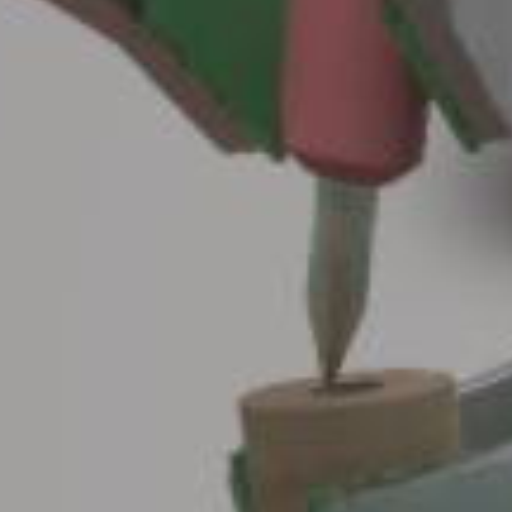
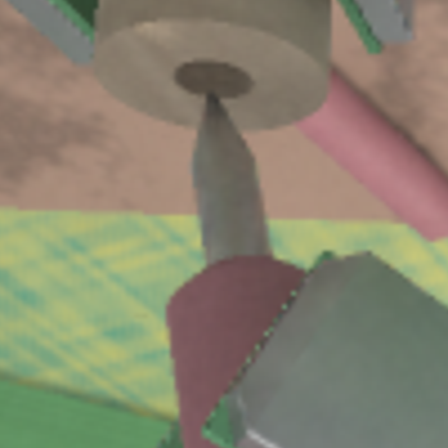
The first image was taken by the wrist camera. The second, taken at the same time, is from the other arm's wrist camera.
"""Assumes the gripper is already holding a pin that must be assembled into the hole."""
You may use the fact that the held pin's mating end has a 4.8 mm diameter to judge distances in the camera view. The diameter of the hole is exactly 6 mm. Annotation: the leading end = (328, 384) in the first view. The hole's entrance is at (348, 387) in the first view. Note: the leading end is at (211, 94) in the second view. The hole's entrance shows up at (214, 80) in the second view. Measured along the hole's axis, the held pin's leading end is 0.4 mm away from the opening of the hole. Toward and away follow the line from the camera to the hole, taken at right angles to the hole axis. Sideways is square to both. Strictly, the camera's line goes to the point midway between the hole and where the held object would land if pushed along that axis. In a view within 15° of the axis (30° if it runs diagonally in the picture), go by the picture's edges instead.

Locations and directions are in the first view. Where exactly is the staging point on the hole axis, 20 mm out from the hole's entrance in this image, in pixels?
(314, 151)
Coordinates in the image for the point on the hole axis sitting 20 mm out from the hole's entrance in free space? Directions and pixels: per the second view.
(198, 316)
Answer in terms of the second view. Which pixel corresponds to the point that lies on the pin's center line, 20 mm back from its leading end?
(246, 300)
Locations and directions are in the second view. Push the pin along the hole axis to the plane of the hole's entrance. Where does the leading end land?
(211, 89)
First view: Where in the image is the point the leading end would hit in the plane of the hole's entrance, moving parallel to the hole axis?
(328, 389)
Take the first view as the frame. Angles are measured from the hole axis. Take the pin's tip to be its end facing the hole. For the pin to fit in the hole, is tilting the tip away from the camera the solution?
No
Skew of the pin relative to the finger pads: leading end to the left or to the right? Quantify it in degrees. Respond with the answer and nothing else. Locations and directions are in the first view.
left, 15°
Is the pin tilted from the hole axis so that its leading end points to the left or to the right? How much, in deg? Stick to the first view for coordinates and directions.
left, 12°
